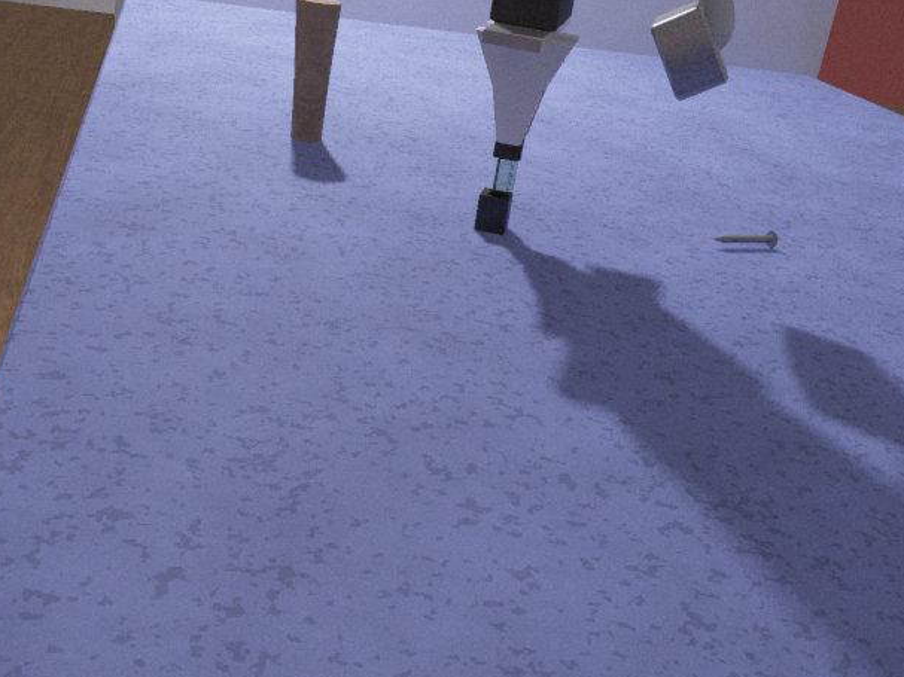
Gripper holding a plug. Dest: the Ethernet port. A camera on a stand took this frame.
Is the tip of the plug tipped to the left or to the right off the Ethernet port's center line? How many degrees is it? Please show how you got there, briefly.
Tip at (500, 190)
20 mm back along its center line: (508, 148)
If it were straight, that would be at (507, 149)
The difference has a component of 0.8 px to the right
At about 2.16 px/mm, that's 0.8 / 2.16 = 0.4 mm
Its tail end leans asin(0.4 / 20) = 1° that way, so its tip points to the left
Final answer: 1° left
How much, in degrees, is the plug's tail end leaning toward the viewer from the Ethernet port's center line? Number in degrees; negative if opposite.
-11
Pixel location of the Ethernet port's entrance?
(496, 193)
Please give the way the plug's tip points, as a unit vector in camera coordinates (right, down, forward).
[-0.18, 0.96, 0.22]
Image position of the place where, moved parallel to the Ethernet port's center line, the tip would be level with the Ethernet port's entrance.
(500, 193)
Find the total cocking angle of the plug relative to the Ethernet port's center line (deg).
11
